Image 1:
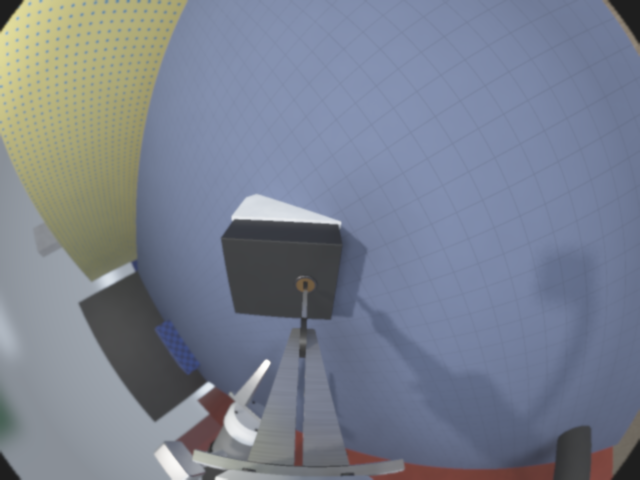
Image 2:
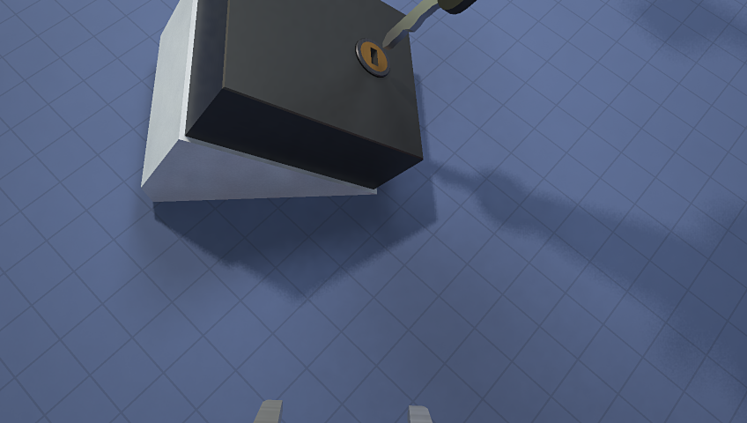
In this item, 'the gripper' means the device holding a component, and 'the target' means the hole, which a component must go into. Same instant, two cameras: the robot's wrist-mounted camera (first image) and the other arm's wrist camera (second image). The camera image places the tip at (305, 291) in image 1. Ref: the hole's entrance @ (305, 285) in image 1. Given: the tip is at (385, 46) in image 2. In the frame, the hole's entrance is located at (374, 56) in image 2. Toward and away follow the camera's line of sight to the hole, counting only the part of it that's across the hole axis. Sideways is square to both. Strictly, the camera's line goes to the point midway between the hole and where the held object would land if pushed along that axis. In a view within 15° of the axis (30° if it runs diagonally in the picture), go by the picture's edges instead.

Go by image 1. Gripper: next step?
It's lined up and straight, so slide it straight in.
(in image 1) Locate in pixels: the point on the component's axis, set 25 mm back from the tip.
(304, 317)
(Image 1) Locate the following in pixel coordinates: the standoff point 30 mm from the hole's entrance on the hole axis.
(304, 315)
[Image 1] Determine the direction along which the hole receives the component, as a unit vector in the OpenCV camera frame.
[0.00, -0.50, 0.87]
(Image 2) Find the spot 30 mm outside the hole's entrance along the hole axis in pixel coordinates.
(426, 9)
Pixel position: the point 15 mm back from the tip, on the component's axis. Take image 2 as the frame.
(411, 23)
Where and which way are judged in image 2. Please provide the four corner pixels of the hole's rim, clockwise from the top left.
(370, 46), (376, 50), (378, 66), (371, 63)
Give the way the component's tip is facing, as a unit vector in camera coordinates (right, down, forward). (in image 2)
[-0.62, 0.34, 0.71]
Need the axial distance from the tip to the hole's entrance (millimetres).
6.9
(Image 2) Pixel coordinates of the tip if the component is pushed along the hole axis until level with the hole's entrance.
(374, 56)
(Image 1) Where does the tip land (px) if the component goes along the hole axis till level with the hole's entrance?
(305, 285)
